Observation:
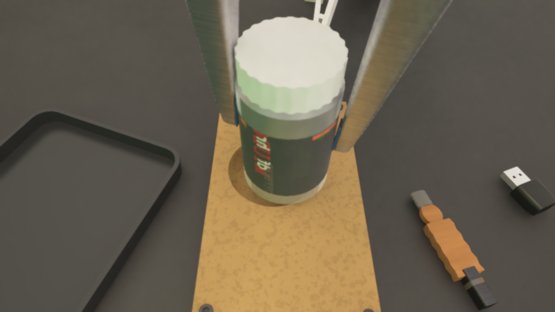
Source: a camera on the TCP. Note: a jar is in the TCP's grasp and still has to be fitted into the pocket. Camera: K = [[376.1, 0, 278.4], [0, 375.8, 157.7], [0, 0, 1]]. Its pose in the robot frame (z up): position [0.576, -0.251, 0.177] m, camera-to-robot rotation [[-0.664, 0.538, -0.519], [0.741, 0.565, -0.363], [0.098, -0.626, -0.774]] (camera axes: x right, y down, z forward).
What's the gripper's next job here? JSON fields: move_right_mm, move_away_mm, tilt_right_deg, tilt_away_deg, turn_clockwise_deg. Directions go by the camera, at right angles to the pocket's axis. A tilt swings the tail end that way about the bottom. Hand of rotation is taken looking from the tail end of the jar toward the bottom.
{"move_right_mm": -7.2, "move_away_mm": 0.3, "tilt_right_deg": 5, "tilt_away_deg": 3, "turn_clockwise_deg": 0}
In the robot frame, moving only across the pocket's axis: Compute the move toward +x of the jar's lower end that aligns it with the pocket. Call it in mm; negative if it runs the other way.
3.8
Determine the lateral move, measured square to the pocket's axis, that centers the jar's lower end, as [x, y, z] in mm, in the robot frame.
[3.8, -6.1, 0.0]
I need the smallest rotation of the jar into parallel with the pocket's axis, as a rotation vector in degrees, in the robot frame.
[-2, -5, 0]
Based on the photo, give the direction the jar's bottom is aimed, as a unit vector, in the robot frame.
[-0.09, 0.04, -1.00]
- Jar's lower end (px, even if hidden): [285, 170]
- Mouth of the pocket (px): [271, 169]
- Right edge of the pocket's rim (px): [313, 176]
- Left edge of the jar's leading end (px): [249, 166]
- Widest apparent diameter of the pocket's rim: 86 px
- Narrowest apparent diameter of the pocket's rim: 68 px
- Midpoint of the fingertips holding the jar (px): [285, 134]
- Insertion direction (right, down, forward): [-0.10, 0.63, 0.77]
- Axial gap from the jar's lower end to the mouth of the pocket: 1.9 mm
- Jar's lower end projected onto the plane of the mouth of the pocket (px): [285, 172]
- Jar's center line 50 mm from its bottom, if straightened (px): [299, 97]
